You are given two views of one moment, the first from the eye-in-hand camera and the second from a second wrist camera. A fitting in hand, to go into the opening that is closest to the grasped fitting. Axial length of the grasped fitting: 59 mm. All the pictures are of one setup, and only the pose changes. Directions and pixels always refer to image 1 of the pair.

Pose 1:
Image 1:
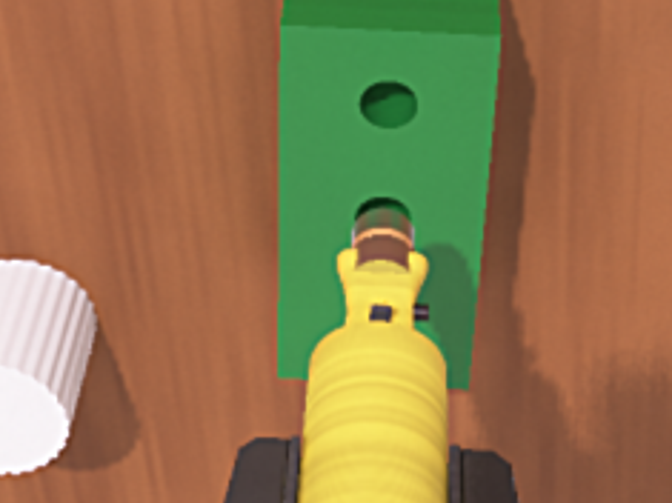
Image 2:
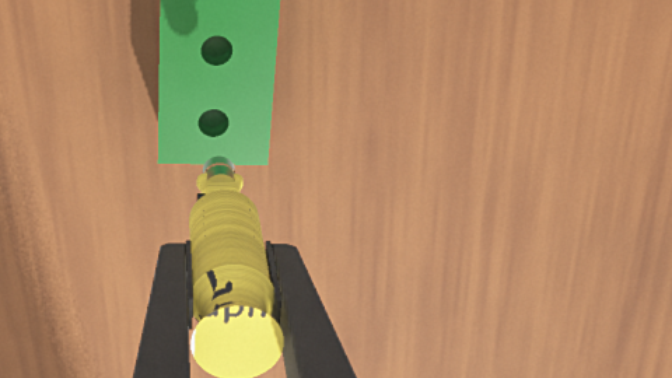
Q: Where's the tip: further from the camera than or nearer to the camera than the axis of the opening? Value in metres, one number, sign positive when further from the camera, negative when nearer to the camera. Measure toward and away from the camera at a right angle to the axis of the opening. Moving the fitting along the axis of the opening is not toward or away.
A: 0.000

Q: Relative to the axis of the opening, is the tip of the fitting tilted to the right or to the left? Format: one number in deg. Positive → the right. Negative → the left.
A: 0

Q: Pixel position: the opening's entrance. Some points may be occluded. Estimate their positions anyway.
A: (388, 105)

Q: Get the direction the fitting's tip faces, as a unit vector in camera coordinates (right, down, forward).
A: [0.06, -0.48, 0.87]

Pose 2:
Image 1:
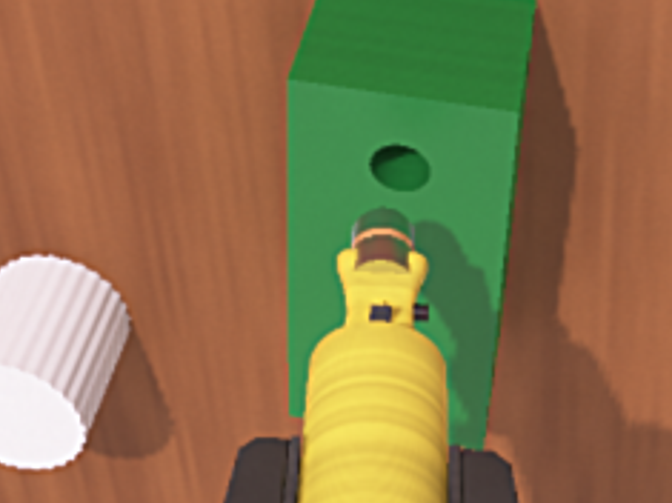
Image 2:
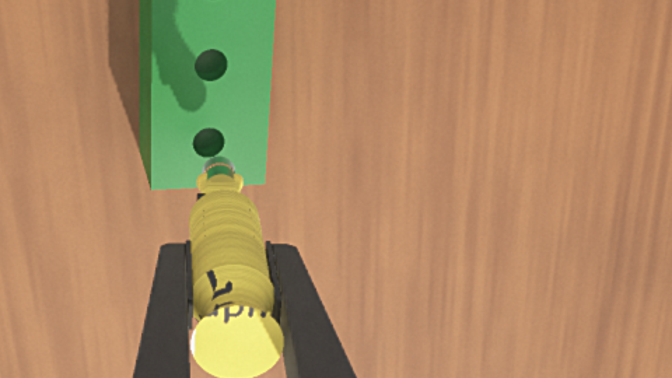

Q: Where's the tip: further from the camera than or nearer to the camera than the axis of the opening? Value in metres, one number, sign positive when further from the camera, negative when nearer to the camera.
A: -0.001

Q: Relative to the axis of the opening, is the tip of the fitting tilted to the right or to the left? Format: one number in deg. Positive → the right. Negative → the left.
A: -8

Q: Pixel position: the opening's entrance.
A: (400, 168)

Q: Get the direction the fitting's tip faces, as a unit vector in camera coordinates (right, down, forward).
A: [0.06, -0.48, 0.87]
